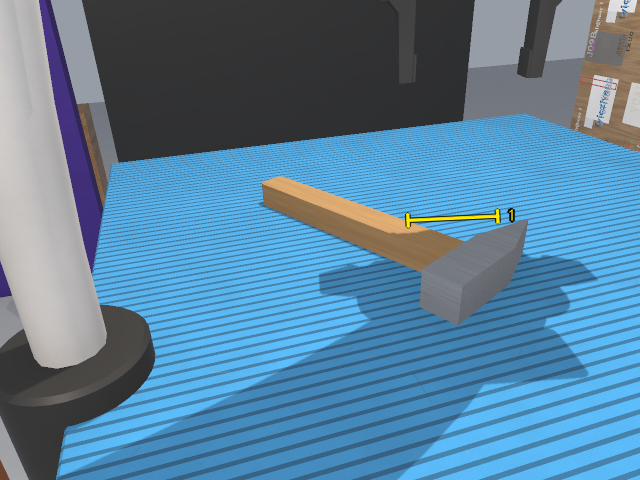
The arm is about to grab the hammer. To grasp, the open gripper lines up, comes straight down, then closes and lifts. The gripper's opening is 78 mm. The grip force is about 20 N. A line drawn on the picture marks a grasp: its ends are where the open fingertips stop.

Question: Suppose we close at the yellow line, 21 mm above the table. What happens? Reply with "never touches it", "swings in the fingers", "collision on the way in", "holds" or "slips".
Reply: collision on the way in
